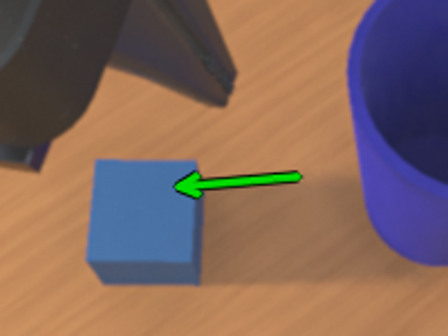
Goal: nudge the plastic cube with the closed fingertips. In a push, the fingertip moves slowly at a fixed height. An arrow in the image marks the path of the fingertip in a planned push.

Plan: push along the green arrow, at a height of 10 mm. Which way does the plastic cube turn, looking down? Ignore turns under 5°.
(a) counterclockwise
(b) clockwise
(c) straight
a
